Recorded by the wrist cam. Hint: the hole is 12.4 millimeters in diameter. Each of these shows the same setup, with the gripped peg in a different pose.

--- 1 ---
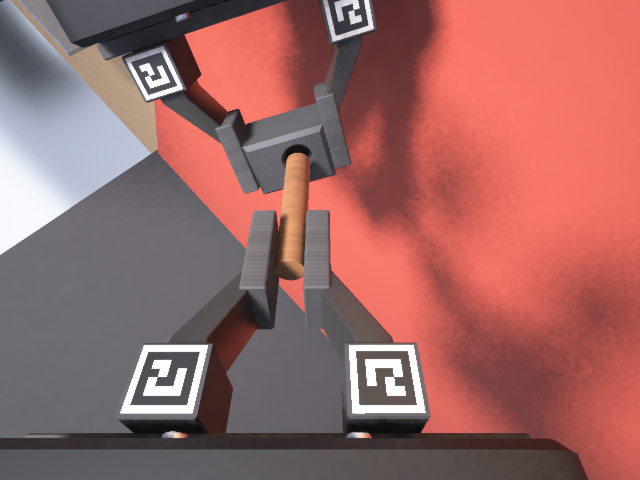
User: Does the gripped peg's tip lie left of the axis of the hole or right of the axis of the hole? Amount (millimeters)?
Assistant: left, 0.2 mm
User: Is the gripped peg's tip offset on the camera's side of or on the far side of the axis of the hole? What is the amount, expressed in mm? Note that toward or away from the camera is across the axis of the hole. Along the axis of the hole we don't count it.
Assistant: camera's side, 0.5 mm
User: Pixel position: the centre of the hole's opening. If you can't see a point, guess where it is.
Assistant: (298, 159)
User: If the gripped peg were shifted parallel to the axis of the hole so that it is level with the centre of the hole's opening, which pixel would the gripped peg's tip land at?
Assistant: (298, 158)
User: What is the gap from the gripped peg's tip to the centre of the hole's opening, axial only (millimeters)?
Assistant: 3.5 mm

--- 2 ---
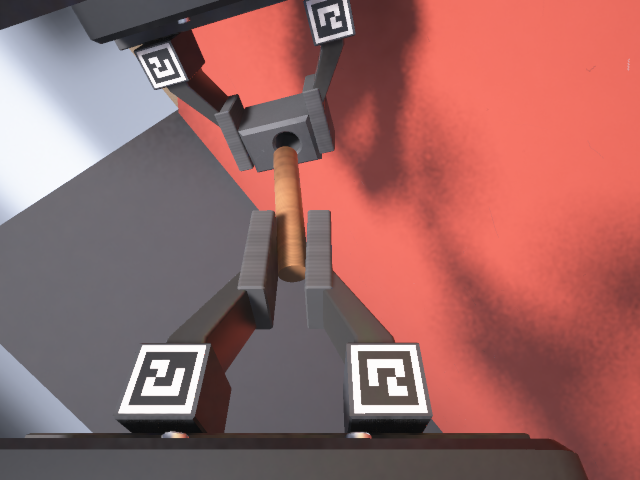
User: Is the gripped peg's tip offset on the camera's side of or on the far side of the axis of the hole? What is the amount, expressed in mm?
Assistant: camera's side, 11.8 mm
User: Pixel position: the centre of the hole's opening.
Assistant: (287, 144)
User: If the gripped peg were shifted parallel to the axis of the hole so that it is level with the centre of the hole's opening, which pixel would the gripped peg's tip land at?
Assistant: (289, 122)
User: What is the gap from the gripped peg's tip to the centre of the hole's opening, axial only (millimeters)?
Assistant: 26.6 mm

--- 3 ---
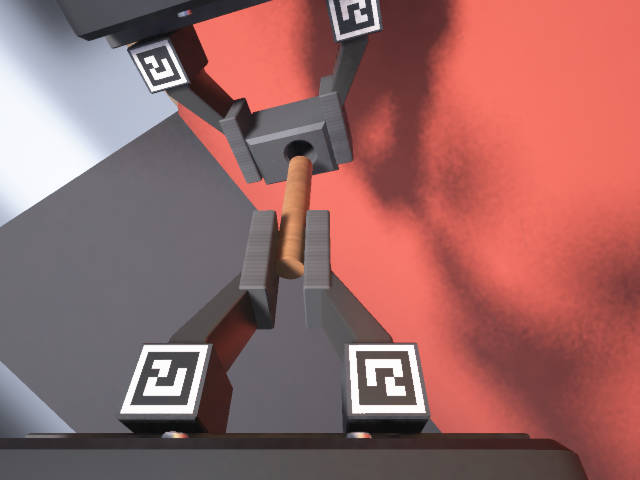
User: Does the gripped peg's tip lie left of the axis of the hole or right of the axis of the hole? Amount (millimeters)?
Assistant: right, 0.4 mm
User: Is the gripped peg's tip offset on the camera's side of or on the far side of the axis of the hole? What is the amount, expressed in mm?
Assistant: far side, 1.8 mm
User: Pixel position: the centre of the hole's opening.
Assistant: (300, 154)
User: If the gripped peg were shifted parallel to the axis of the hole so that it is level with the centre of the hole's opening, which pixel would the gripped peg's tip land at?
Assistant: (301, 157)
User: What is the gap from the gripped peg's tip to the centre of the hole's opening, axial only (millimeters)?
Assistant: 5.9 mm
